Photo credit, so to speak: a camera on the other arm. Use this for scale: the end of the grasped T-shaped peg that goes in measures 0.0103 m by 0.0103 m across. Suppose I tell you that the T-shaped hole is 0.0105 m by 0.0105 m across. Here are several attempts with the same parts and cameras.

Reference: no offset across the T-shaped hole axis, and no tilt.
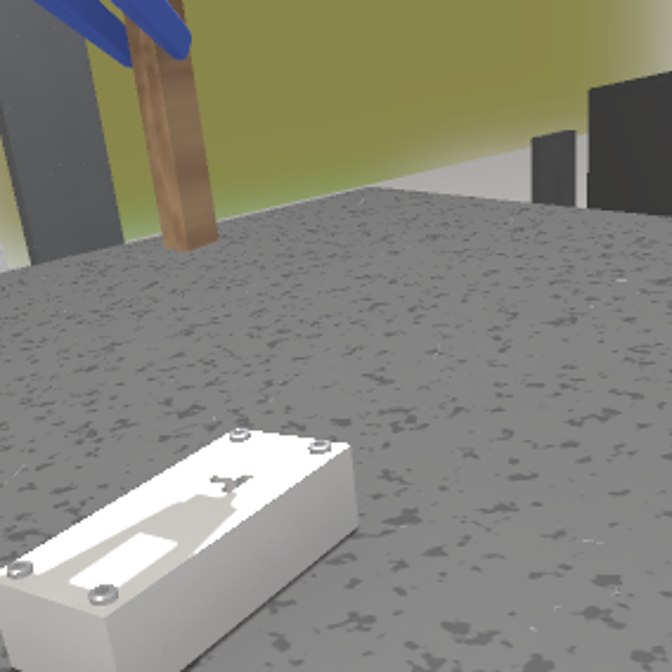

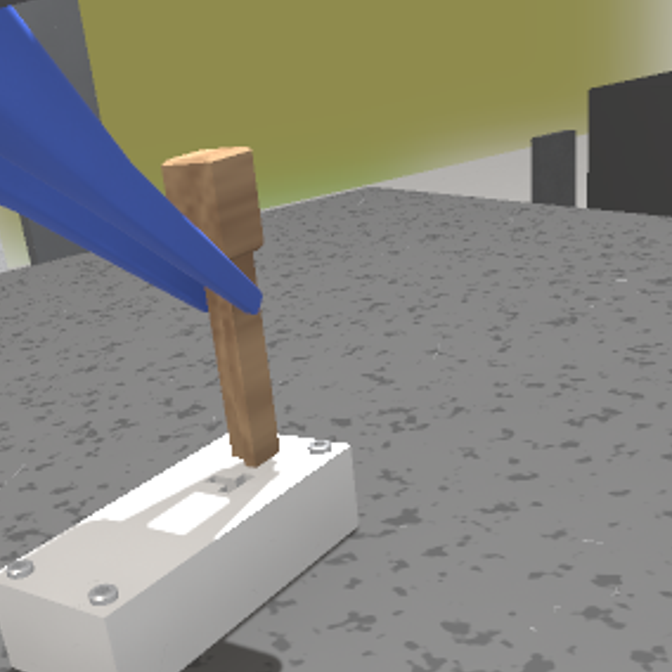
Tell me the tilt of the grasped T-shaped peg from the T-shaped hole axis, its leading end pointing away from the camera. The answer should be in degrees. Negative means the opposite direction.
0

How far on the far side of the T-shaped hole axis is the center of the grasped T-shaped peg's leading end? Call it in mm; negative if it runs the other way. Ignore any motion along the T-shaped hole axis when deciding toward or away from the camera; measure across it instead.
+8

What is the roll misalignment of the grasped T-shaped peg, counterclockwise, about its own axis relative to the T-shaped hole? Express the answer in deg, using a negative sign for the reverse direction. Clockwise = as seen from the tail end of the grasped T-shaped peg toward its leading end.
0
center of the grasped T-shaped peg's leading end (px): (252, 457)
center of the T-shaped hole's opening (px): (225, 481)

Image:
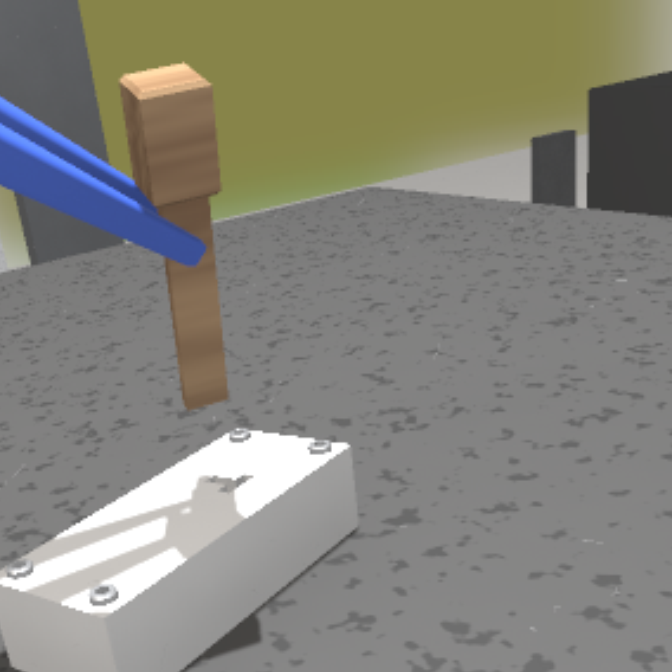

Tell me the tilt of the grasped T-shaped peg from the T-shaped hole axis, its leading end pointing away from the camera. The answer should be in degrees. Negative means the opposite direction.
+15

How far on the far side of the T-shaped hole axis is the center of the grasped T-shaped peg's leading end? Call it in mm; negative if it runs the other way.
+5

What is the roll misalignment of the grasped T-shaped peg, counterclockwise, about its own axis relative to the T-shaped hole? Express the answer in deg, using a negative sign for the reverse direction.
-32
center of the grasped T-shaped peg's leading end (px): (201, 394)
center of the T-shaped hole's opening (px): (225, 481)

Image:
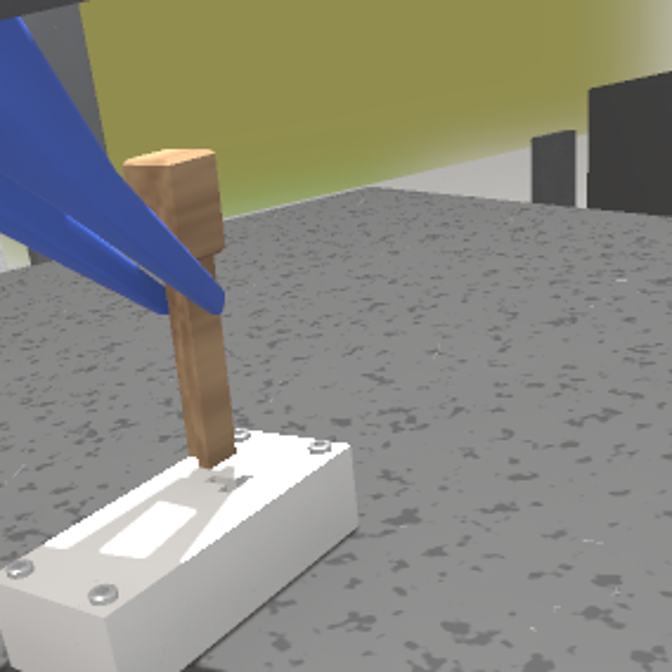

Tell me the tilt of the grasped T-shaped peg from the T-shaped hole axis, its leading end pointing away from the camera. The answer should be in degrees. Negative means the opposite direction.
+2

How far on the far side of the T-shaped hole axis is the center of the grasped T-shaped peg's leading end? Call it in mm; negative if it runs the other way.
+9

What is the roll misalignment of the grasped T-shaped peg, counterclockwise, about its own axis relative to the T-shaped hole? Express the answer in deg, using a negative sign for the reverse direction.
-3
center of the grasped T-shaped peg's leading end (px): (208, 457)
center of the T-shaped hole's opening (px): (225, 481)

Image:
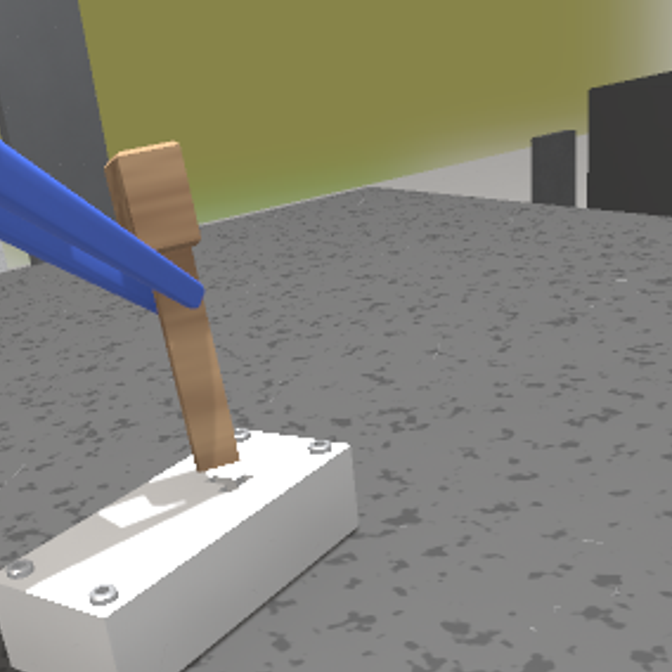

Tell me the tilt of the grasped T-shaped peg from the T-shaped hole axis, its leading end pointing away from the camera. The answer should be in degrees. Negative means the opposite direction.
-12

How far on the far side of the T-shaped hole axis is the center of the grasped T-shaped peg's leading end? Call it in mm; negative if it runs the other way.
-2

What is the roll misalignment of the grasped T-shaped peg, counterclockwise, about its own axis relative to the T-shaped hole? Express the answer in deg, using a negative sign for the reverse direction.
-30
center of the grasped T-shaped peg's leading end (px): (214, 464)
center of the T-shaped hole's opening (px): (225, 481)

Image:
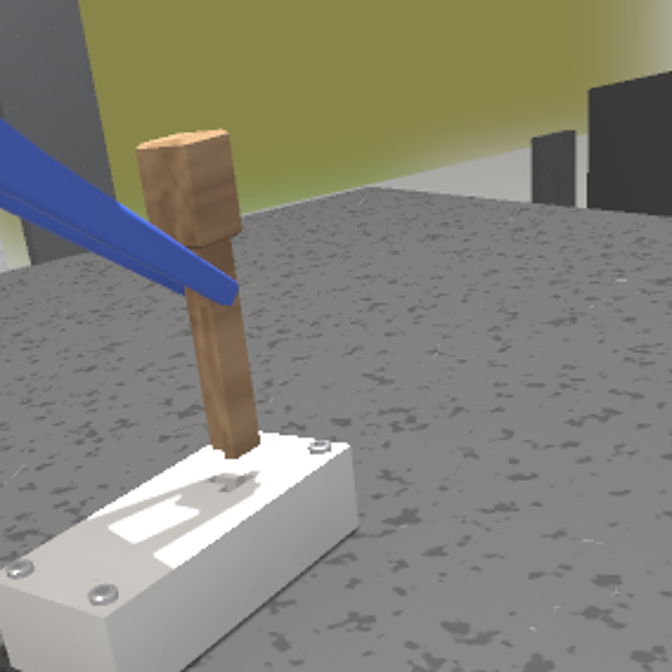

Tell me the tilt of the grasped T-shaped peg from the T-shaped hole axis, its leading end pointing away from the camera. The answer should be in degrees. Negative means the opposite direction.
0

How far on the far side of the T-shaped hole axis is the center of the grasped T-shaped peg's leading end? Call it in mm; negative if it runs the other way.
+3

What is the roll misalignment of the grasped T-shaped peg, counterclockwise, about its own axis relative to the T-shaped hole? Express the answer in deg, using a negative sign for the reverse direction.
0
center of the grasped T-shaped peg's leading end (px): (232, 449)
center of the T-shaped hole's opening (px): (225, 481)

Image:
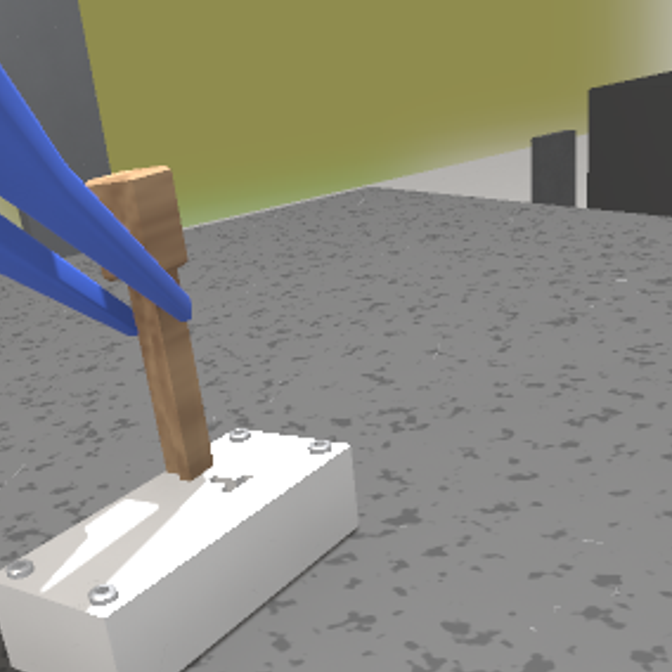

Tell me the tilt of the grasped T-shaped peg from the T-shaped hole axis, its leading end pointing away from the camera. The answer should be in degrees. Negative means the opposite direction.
-2

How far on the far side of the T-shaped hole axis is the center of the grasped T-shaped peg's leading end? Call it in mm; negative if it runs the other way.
+9
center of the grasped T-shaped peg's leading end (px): (186, 471)
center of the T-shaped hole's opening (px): (225, 481)

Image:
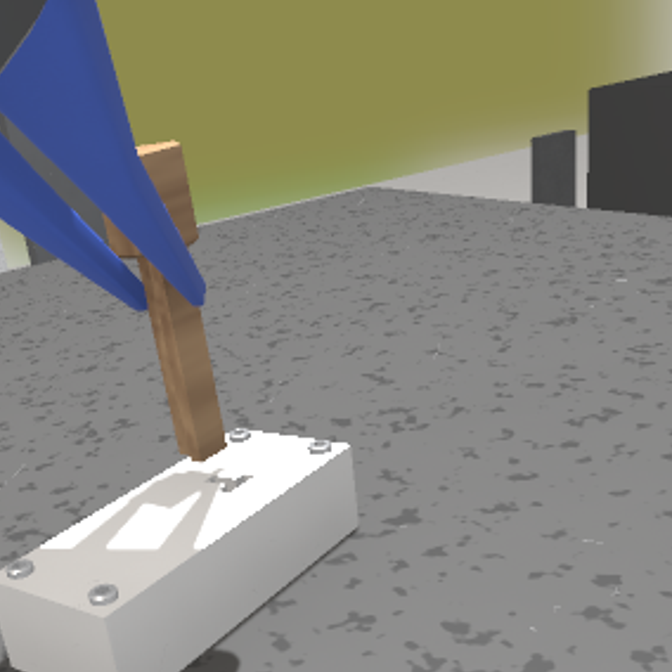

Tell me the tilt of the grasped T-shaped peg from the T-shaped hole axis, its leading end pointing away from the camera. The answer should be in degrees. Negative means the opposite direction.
-1

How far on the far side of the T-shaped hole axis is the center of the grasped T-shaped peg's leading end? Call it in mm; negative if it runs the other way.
+8

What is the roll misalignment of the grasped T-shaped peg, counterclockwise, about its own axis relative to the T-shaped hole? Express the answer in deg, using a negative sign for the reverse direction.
0
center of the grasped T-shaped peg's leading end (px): (199, 453)
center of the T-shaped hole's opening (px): (225, 481)
